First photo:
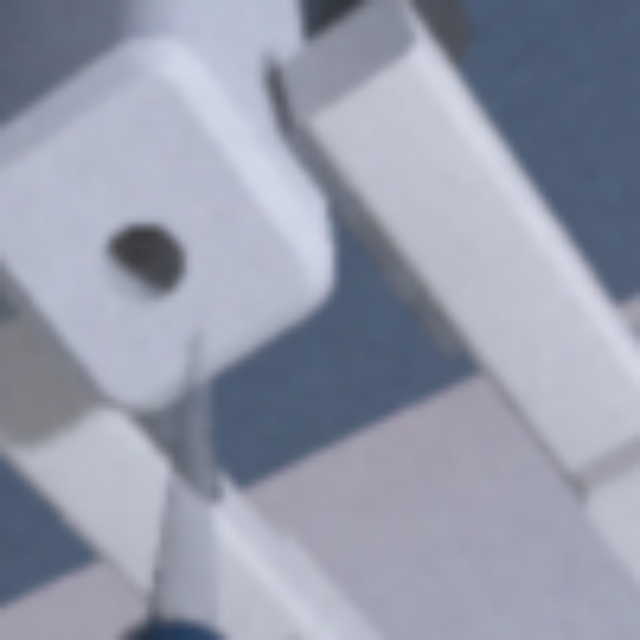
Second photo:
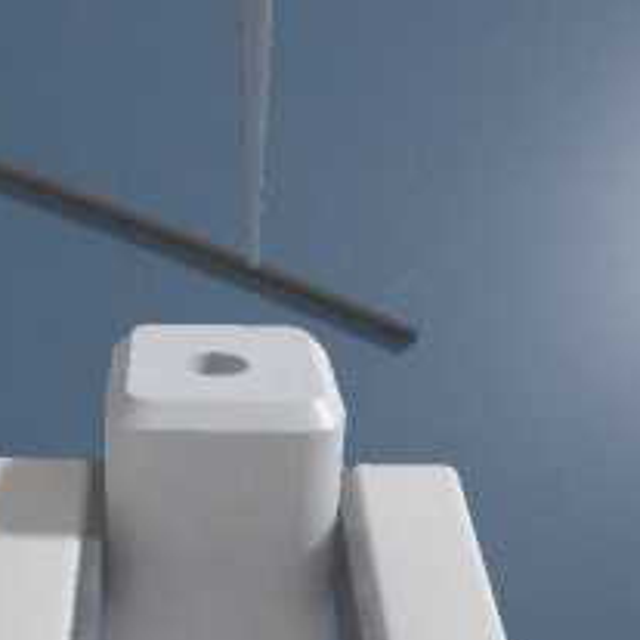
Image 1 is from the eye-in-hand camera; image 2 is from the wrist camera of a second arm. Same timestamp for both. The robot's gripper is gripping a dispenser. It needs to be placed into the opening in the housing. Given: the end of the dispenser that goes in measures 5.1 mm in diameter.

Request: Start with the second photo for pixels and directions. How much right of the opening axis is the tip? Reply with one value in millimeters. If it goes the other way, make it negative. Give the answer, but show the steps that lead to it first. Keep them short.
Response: Tip at (252, 267), opening at (216, 364)
Gap along the axis ≈ 11.9 mm
Pushed straight in, it lands at (247, 375)
Its miss has a component of 31.0 px right
Scale that way ≈ 9.28 px/mm
Offset = 31.0 / 9.28 = 3.3 mm
Answer: 3.3
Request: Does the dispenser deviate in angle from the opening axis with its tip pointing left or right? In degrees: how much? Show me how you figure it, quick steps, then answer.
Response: Tip at (252, 267)
20 mm back along its center line: (254, 64)
If it were straight, that would be at (261, 64)
The difference has a component of 6.6 px left
At about 10.44 px/mm, that's 6.6 / 10.44 = 0.6 mm
Its back end leans asin(0.6 / 20) = 2° that way, so its tip points right
Answer: 2° right
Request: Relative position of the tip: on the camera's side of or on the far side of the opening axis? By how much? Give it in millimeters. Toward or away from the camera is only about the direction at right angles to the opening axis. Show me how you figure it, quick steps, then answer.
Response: The second photo: tip at (252, 267), opening at (216, 364)
The first photo: tip at (197, 332), opening at (143, 263)
Let g be the gap along the axis, d the offset away from the second photo's camera, and s the offset to the right in the second photo
s ≈ 3.3 mm
In the second photo it looks 10.1 mm out along the axis: 0.94 g + 0.35 d = 10.1
In the first photo it looks 5.4 mm out along the axis: 0.4 g - 0.77 d - 0.49 s = 5.4
Solving: g = 11.8 mm, d = -3.0 mm
Answer: 3.0 mm to the camera's side
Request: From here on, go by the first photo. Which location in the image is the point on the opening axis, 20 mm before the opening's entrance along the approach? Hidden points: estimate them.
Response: (142, 369)
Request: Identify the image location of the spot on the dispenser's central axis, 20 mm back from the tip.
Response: (191, 450)
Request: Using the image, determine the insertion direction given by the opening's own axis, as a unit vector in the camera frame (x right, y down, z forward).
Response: [0.01, -0.59, 0.80]
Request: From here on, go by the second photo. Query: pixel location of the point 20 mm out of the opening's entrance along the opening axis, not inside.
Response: (223, 180)
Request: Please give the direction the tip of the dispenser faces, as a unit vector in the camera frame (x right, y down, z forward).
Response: [0.02, 0.92, 0.39]
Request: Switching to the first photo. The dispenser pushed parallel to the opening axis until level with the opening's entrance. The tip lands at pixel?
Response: (195, 271)
